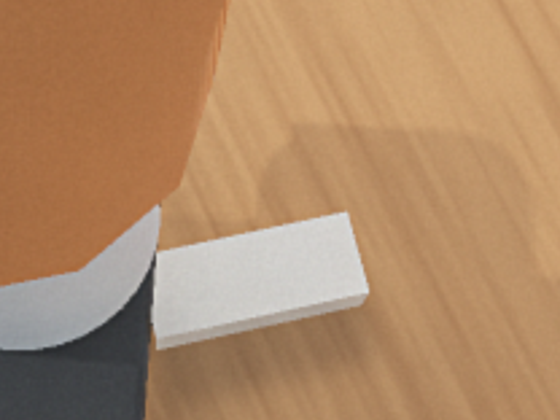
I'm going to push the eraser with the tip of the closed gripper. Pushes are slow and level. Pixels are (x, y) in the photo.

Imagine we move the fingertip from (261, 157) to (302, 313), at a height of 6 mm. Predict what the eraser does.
It slides, and turns clockwise by about 55° (seen from above).
